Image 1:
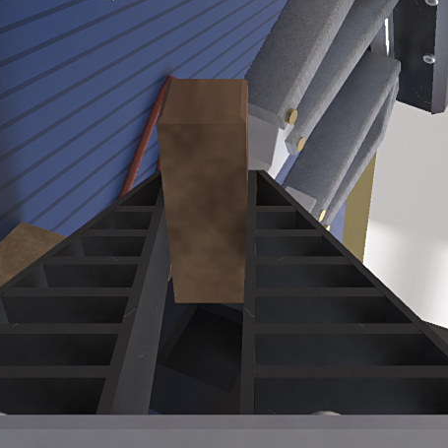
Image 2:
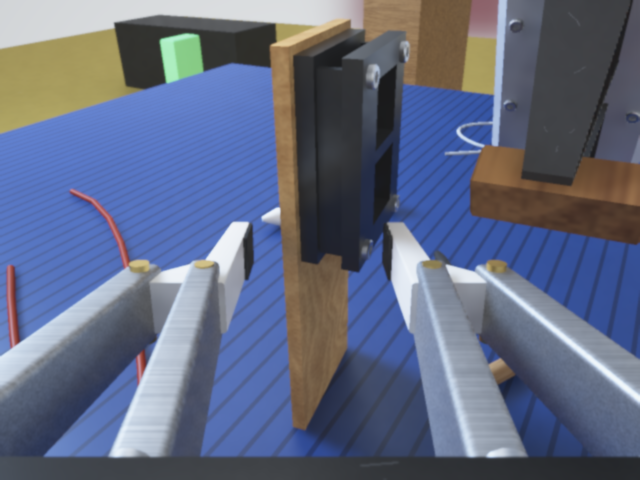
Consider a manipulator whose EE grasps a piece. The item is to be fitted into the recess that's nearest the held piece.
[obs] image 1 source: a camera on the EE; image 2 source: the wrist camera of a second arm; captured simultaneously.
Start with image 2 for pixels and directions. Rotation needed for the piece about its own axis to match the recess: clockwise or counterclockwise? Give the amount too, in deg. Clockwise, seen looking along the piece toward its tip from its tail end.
23.3° clockwise

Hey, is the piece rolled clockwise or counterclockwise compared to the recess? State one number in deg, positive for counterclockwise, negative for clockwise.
23.3

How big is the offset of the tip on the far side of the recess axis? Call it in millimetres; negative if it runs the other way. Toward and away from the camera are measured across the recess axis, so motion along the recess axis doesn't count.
-0.7

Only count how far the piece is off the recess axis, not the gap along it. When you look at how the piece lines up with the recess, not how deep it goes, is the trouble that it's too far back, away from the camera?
No

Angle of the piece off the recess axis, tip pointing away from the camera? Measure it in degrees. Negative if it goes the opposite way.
5.2

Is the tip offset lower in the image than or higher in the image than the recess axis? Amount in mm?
4.9 mm higher

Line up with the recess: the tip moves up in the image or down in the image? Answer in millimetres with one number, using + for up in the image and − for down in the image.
-4.9
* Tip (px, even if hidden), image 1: x=214, y=277
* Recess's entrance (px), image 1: x=211, y=340
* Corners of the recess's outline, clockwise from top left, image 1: x=194, y=294, x=265, y=319, x=230, y=393, x=154, y=362
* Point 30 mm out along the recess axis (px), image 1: x=198, y=264
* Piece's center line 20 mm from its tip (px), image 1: x=210, y=209
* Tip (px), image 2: x=475, y=180
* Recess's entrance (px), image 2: x=383, y=183
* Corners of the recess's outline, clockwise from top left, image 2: x=392, y=141, x=389, y=199, x=372, y=226, x=375, y=164
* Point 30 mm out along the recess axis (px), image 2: x=475, y=195
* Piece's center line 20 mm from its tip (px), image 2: x=543, y=190
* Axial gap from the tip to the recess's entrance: 29.2 mm
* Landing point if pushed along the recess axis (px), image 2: x=384, y=168
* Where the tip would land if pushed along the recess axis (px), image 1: x=225, y=350

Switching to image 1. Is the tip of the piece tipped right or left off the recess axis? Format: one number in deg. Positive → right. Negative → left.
-3.6

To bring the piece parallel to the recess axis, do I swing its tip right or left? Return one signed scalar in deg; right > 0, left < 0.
3.6

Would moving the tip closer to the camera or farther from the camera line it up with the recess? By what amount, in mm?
3.8 mm farther

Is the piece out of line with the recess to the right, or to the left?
right
